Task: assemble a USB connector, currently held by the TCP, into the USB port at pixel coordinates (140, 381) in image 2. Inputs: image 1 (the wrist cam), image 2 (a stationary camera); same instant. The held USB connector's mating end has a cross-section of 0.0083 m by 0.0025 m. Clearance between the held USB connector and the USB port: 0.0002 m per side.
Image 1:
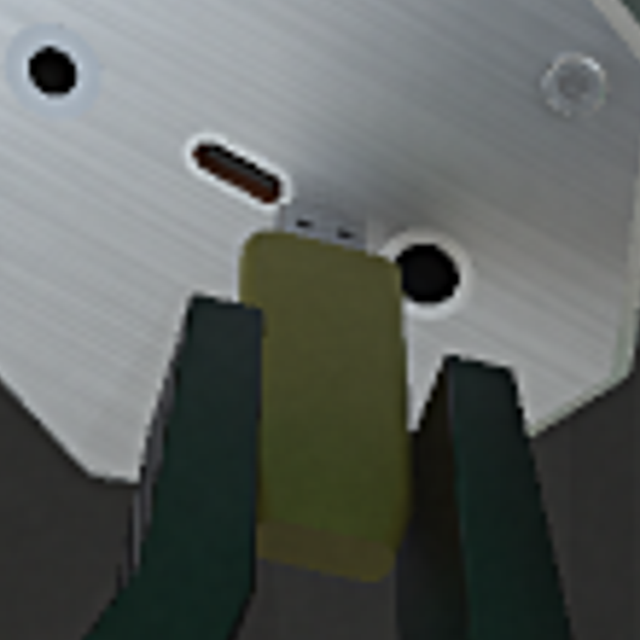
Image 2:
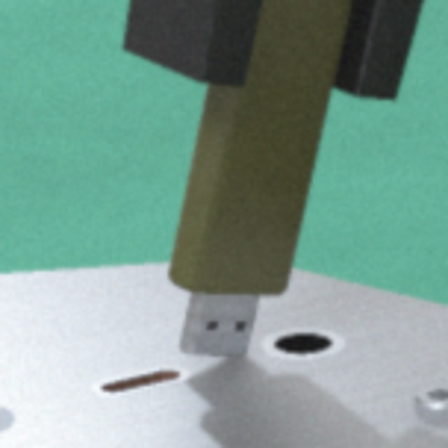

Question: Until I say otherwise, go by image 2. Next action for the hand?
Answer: Swing the USB connector's back end 14 degrees to the left and 6 degrees toward the viewer, pivoting on its tip. Twist it 8 degrees clockwise, as seen from its back end. Move the USB connector 7.5 mm to the left and 3.9 mm toward the viewer. Then guide it straight in.
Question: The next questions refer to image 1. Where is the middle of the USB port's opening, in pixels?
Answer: (238, 172)
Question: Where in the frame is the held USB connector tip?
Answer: (320, 220)
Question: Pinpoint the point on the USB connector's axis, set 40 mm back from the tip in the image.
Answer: (322, 519)
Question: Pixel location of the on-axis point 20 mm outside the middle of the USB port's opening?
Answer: (170, 270)
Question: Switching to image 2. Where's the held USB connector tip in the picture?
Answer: (212, 352)
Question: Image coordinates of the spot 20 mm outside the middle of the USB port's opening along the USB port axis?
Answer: (130, 194)
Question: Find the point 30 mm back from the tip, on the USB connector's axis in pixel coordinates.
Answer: (274, 68)
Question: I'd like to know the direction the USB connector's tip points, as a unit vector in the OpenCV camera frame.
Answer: [-0.20, 0.95, 0.25]
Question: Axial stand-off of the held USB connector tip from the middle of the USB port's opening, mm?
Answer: 1.2 mm
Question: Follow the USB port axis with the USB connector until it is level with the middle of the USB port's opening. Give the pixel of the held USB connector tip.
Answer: (213, 363)
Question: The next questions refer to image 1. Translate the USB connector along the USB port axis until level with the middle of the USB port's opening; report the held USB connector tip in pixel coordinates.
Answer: (323, 215)
